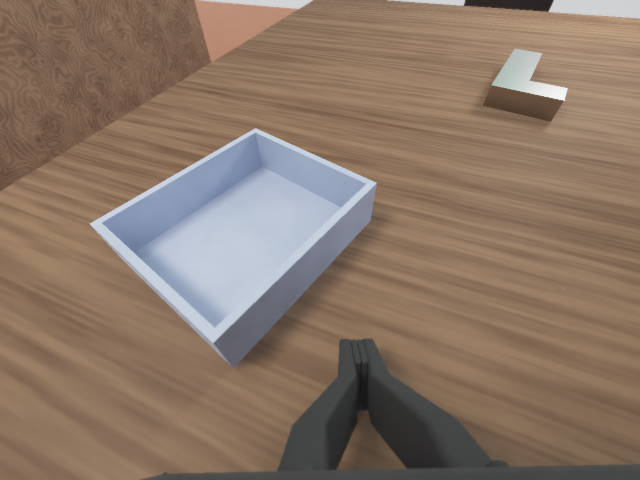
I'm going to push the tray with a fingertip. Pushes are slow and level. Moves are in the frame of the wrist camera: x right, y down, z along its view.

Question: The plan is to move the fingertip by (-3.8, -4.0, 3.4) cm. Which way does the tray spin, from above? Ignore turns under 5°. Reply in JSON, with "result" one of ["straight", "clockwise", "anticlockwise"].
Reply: {"result": "straight"}

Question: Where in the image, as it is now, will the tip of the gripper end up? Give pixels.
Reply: (277, 259)

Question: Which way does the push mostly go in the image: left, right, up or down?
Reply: up

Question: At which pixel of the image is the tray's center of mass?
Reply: (248, 228)

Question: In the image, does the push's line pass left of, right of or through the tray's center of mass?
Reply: Through it
